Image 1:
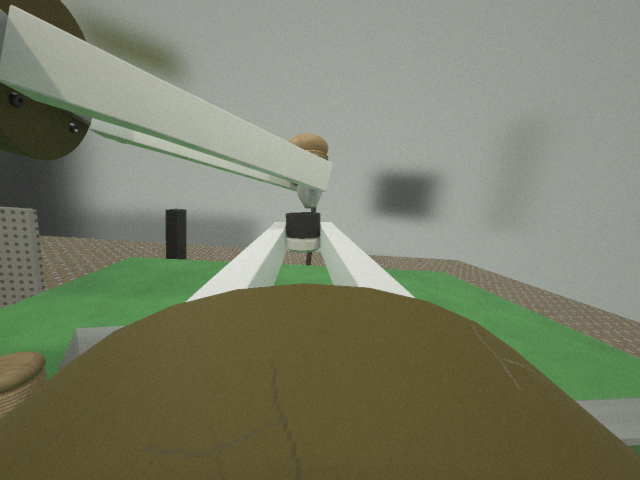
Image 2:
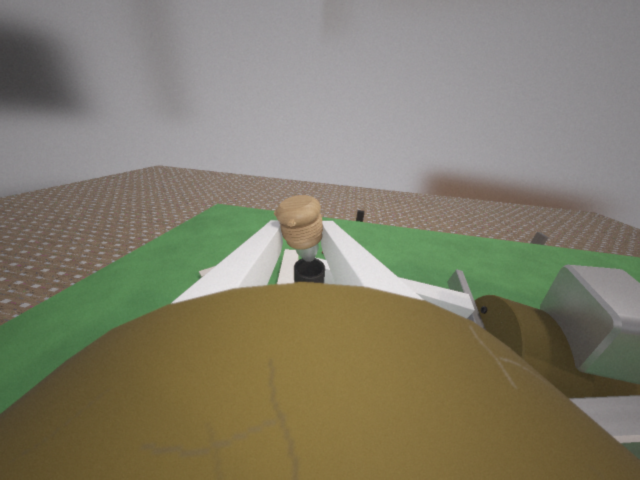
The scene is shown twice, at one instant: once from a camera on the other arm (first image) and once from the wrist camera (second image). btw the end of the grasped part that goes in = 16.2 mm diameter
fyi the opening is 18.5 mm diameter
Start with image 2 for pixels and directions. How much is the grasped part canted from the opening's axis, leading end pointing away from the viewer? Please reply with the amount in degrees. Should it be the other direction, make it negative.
-1

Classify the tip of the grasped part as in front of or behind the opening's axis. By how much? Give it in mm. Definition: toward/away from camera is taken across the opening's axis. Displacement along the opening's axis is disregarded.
5.1 mm behind

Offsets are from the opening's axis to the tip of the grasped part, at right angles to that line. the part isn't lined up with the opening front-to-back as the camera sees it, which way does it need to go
forward, toward the camera
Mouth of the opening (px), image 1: (303, 213)
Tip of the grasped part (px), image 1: (310, 207)
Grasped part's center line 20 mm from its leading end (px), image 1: (308, 177)
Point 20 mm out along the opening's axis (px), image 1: (302, 181)
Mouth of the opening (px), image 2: (309, 266)
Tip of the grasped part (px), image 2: (309, 258)
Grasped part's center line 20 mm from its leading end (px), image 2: (304, 234)
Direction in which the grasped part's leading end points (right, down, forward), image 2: [0.17, 0.82, 0.54]
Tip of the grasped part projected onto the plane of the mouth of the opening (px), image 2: (309, 262)
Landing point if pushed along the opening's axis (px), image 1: (310, 212)

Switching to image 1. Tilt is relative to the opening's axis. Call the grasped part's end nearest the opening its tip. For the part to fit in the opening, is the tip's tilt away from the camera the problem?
No

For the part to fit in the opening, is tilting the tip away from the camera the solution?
Yes
